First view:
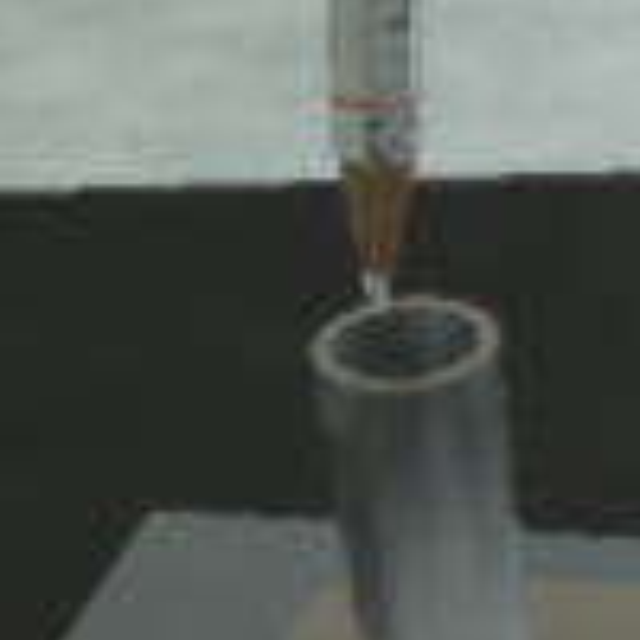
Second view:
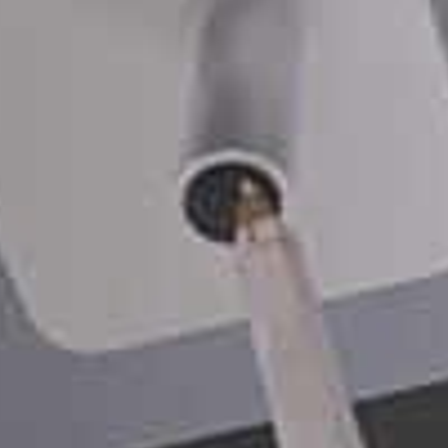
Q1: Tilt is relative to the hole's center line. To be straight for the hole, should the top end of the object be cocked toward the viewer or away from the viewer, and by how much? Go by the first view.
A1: Toward the viewer, 10°

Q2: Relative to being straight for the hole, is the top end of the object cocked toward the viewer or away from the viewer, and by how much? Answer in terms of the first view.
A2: Away from the viewer, 10°

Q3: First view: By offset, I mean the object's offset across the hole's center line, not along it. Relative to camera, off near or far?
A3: Far

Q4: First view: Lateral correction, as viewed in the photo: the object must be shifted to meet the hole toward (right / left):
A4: Right

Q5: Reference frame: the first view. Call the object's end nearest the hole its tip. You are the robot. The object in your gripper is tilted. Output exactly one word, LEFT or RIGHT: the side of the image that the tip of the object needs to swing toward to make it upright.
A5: RIGHT

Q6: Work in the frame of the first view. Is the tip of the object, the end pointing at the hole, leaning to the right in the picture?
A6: No

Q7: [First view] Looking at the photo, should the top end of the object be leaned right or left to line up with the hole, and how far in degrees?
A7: Left, 7°
